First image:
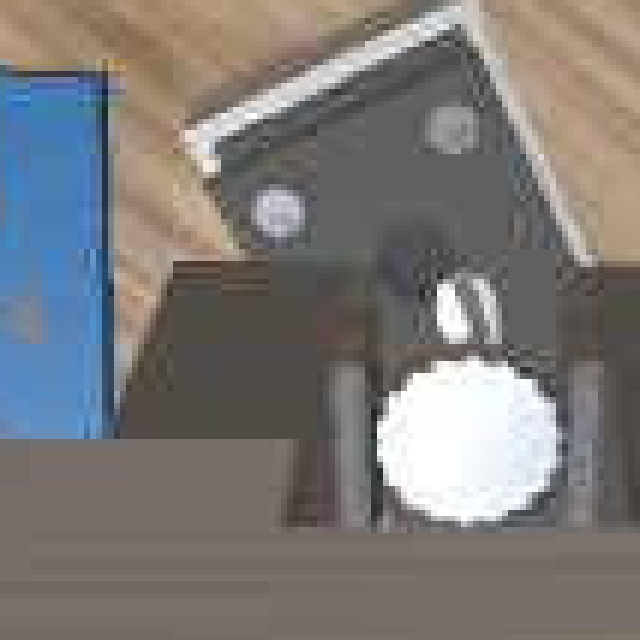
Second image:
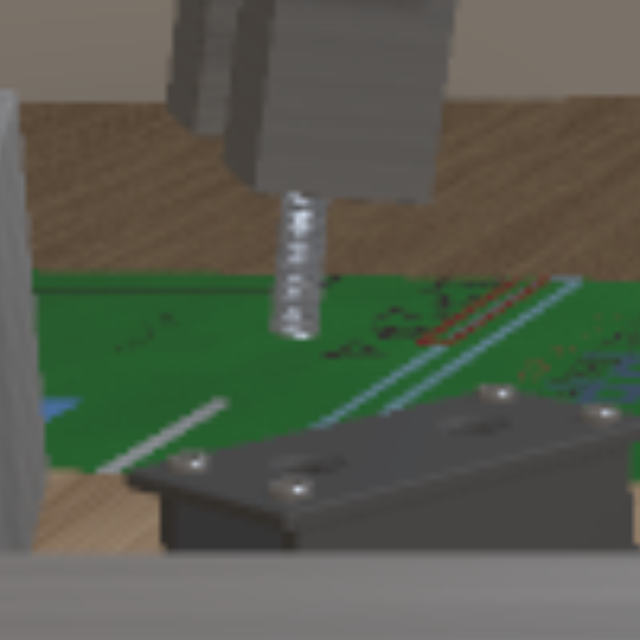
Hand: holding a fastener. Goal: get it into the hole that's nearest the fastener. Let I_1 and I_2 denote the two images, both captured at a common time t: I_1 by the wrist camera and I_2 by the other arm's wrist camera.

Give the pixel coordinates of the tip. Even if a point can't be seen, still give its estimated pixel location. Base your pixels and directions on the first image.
(466, 300)

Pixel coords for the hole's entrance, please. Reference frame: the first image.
(423, 259)

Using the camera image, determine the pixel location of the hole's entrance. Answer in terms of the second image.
(307, 463)

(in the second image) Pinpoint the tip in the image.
(294, 331)

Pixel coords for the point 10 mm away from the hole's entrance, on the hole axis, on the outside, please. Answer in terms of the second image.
(303, 380)

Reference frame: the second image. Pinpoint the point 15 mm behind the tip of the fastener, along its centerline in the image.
(304, 208)

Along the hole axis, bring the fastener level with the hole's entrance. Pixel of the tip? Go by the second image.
(299, 458)

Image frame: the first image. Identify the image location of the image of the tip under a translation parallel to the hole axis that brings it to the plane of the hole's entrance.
(451, 256)

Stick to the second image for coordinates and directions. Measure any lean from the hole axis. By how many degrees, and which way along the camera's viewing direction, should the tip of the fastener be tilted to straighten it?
4° toward the camera

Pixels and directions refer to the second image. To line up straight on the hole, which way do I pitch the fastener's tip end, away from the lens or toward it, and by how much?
Toward the lens, 4°

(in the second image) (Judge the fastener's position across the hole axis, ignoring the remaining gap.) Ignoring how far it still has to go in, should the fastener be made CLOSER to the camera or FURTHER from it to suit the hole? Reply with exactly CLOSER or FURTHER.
CLOSER

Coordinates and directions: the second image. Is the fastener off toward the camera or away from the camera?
away from the camera

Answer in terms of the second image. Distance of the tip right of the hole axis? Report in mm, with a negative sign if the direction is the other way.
-1

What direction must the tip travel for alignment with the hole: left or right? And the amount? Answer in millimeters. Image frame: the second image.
right, 1 mm

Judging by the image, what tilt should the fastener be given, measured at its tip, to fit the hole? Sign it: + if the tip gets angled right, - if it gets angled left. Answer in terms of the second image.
7°

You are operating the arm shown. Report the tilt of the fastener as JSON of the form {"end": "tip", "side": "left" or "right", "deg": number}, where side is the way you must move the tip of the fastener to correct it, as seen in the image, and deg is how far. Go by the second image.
{"end": "tip", "side": "right", "deg": 7}
